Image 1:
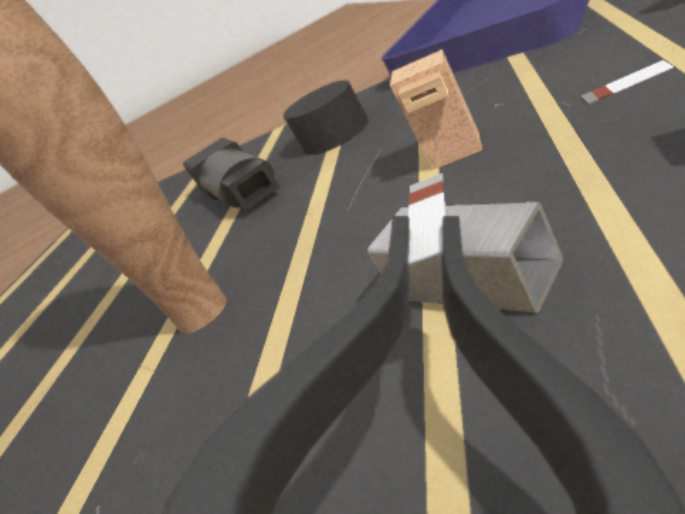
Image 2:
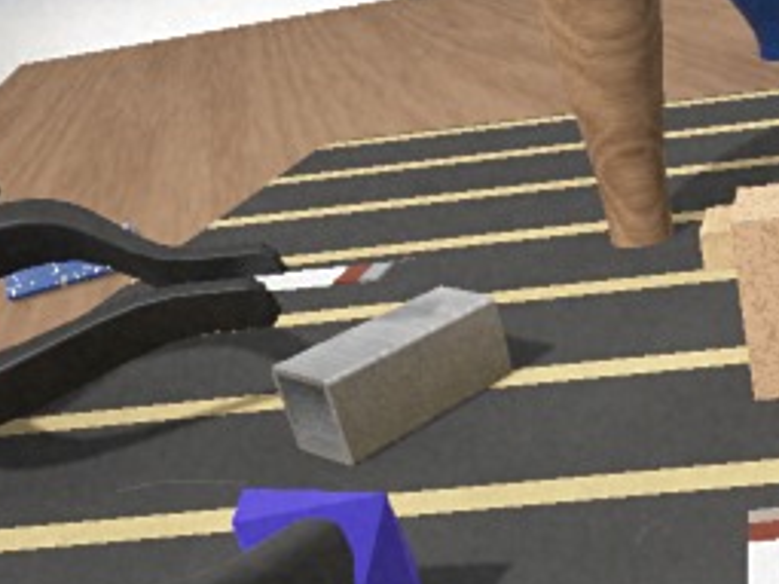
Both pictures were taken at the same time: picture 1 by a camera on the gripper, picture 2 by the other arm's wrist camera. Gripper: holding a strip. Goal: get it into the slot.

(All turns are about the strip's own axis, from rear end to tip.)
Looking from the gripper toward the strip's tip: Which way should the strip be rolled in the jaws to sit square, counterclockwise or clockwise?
clockwise
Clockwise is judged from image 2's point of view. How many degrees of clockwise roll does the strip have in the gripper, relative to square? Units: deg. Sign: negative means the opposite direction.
24
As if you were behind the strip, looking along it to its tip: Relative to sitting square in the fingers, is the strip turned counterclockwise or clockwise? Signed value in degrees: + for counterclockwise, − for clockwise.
24
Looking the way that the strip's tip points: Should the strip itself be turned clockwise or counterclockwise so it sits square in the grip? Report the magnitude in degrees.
24° clockwise
